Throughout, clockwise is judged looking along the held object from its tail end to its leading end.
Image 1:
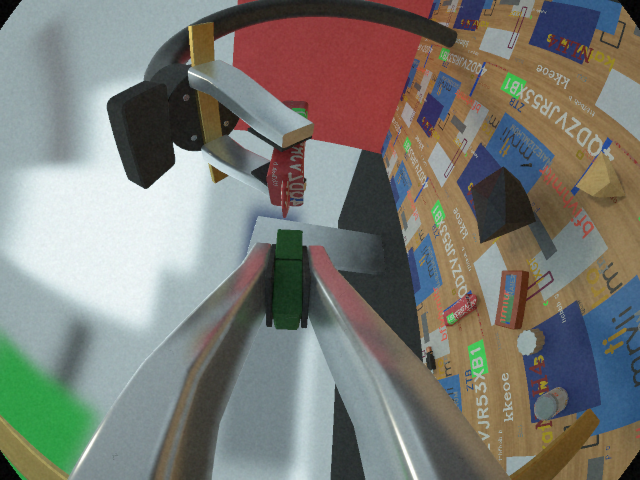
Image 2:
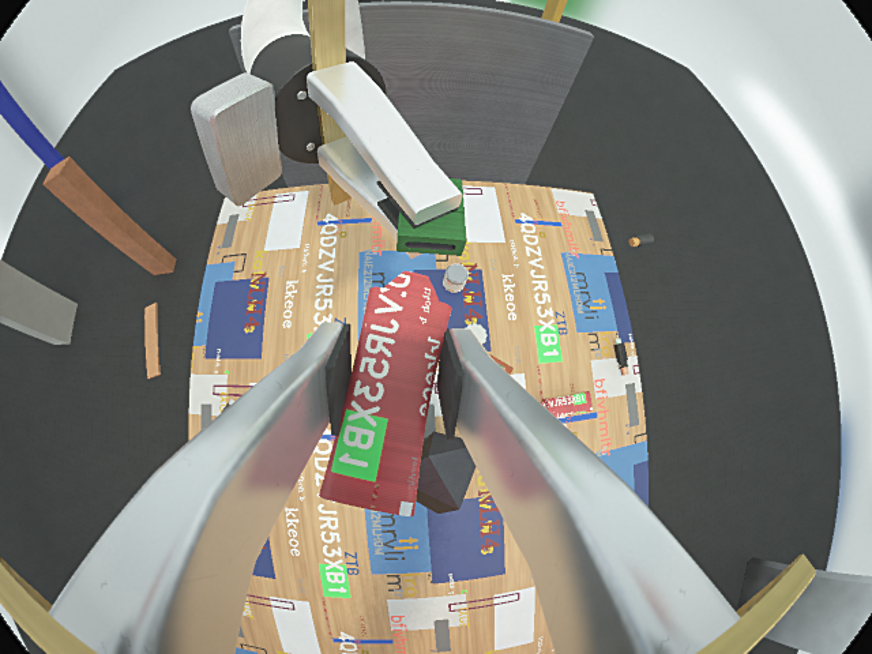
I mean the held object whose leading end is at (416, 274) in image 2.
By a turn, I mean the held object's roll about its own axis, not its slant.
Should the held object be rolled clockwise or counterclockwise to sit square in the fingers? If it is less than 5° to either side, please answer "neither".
neither

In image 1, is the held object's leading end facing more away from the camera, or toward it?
toward
